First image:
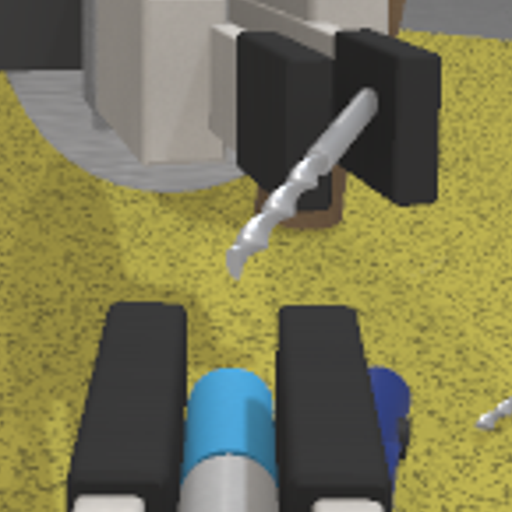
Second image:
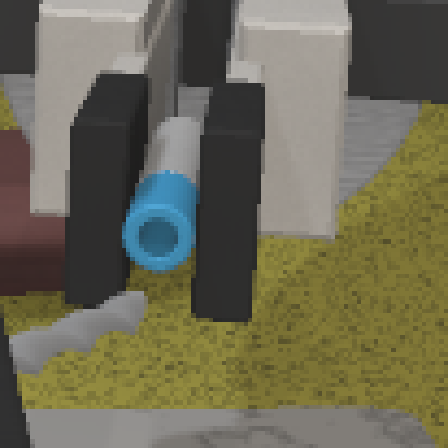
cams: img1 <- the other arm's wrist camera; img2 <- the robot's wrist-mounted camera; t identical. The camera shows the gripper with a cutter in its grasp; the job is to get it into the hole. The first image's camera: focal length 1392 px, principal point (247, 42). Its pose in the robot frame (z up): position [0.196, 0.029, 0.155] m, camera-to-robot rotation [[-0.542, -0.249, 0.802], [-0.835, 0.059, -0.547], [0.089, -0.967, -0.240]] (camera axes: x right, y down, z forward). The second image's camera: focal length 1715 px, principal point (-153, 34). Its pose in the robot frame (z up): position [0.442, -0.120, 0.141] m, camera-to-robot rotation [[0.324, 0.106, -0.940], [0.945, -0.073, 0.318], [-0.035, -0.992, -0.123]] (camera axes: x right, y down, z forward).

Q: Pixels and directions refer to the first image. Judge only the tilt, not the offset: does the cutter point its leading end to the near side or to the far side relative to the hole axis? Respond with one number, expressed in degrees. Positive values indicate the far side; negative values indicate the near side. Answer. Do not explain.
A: 6

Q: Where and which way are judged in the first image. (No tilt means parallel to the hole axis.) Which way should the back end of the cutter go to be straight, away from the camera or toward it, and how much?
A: Away from the camera, 6 degrees.
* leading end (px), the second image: (136, 310)
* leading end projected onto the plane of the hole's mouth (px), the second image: (158, 222)
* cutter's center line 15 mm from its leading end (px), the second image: (59, 341)
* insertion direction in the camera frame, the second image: [0.24, -0.17, 0.96]
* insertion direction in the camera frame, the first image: [0.00, 0.20, -0.98]

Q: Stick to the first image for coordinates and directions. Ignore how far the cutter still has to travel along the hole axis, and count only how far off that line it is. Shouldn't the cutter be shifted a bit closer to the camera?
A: No

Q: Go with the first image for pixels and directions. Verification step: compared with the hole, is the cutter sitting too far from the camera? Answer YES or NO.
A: NO
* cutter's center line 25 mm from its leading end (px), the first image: (304, 178)

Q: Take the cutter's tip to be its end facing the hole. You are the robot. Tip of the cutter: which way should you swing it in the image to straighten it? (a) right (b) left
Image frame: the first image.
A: a

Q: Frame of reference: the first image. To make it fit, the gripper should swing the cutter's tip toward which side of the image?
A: Right
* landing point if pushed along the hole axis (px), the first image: (231, 385)
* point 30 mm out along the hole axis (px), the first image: (233, 277)
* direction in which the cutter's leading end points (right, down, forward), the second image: [0.55, -0.04, 0.83]
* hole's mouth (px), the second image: (157, 238)
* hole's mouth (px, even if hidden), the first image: (230, 405)
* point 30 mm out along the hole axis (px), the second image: (134, 333)
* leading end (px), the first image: (233, 264)
